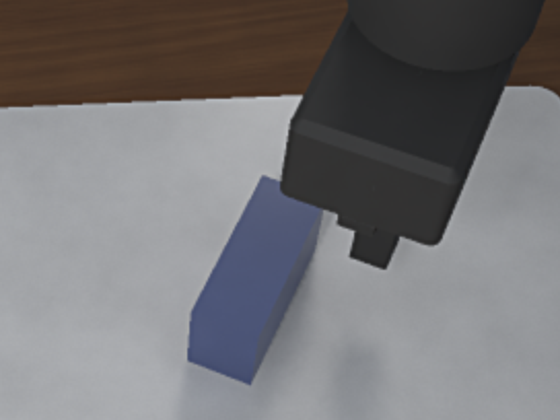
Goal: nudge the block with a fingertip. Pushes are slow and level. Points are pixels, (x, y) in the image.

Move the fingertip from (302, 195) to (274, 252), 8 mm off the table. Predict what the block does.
It slides along with almost no turn.

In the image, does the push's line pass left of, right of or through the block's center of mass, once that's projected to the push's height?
Through it

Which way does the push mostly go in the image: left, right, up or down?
down
